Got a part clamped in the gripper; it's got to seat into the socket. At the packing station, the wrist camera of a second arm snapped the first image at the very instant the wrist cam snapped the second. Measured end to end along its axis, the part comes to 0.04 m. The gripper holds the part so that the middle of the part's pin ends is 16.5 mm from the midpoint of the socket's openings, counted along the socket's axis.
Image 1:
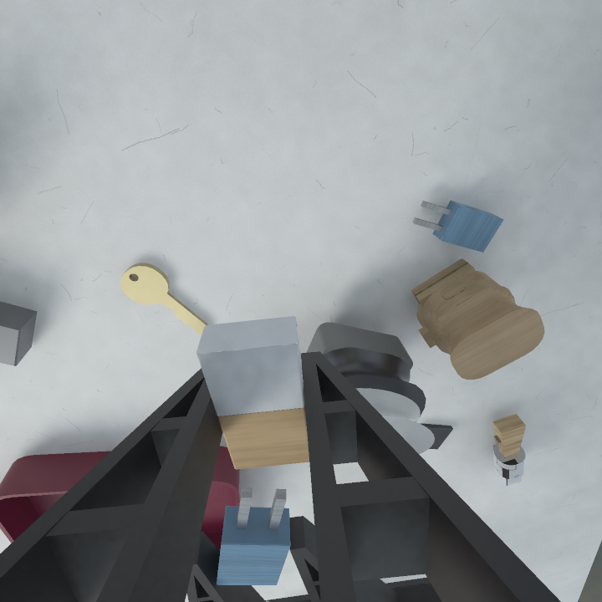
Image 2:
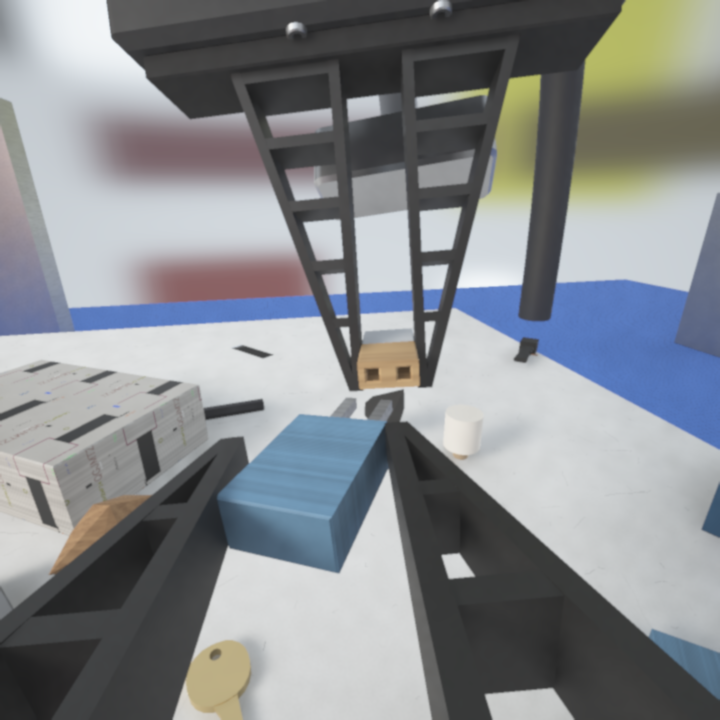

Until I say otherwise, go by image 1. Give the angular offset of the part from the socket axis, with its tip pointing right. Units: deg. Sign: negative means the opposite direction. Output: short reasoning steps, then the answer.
Tip at (264, 493)
30 mm back along its center line: (251, 551)
If it were straight, that would be at (279, 550)
The difference has a component of 28.2 px left
At about 3.72 px/mm, that's 28.2 / 3.72 = 7.6 mm
Its tail end leans asin(7.6 / 30) = 15° that way, so its tip points right
Final answer: 15
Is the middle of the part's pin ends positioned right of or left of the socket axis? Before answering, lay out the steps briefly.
Tip at (264, 493), socket at (273, 448)
Gap along the axis ≈ 16.5 mm
Pushed straight in, it lands at (252, 450)
Its miss has a component of 20.0 px left
Scale that way ≈ 4.96 px/mm
Offset = 20.0 / 4.96 = 4.0 mm
Final answer: left
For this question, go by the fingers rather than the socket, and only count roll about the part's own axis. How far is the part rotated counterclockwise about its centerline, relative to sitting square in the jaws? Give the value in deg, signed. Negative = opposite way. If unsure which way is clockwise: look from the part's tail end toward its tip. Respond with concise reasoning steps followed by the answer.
Across its tip, its midline runs from (241, 492) to (286, 494)
Square in the fingers, that would run from (241, 492) to (286, 494)
So it's rolled about 0°
Final answer: 0
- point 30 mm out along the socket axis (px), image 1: (288, 520)
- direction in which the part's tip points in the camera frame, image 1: [0.17, -0.83, -0.53]
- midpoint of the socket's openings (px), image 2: (388, 374)
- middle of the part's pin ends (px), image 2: (368, 403)
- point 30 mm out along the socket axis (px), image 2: (387, 434)
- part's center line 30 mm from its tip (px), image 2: (308, 488)
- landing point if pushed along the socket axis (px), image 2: (372, 375)
